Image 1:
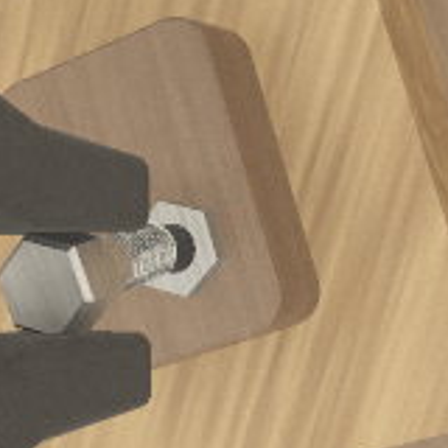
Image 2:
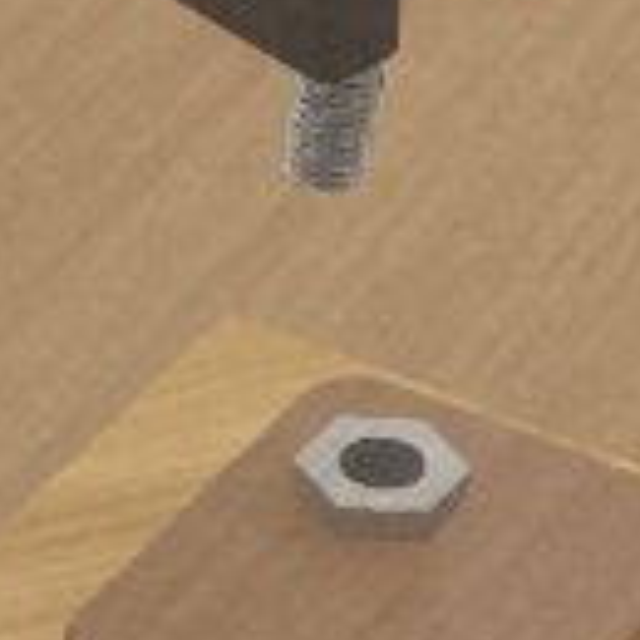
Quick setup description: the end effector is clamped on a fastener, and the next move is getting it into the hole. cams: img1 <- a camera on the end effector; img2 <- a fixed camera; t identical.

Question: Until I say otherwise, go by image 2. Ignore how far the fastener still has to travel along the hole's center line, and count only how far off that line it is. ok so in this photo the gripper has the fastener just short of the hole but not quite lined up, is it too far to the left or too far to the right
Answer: too far to the left
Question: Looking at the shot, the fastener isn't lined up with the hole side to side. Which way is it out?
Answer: Left
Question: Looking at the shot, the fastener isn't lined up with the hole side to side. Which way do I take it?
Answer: Right
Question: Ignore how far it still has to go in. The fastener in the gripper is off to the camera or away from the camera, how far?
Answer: Away from the camera, 6.8 mm.
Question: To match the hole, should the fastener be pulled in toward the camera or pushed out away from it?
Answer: Pulled in
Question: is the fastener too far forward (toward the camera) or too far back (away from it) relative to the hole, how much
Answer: too far back, 6.8 mm
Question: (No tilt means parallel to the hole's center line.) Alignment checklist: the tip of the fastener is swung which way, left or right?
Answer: left
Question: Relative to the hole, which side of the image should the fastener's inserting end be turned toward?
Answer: Right
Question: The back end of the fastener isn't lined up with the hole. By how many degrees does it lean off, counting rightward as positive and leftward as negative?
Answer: +5°
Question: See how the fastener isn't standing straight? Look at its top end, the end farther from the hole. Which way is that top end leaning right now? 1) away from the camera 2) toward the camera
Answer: 1
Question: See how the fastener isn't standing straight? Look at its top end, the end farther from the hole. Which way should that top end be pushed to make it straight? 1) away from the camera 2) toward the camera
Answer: 2
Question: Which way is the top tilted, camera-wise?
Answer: Away from the camera.
